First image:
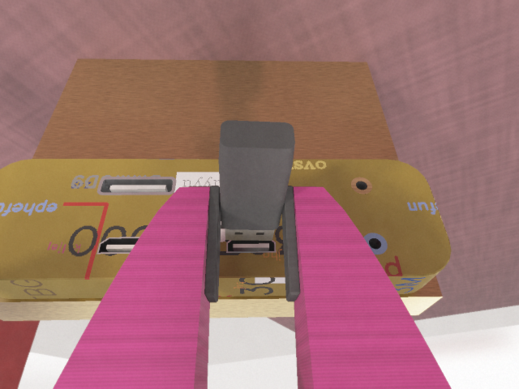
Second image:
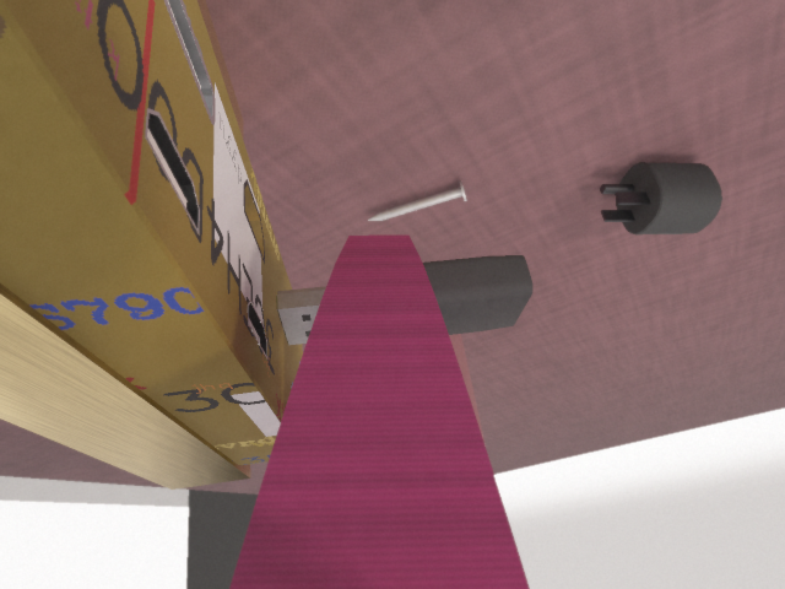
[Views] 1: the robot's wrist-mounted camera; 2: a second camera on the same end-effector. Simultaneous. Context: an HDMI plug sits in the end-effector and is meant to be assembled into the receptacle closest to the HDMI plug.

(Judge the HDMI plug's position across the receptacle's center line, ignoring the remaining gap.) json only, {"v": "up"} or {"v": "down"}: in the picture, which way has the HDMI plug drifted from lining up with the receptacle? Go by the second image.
{"v": "up"}
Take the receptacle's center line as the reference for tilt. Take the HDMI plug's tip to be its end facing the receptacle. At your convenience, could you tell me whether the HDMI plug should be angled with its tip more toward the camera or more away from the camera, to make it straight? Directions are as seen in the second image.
Away
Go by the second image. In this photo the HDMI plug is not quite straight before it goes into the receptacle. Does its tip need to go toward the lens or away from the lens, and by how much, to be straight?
Away from the lens, 2.2°
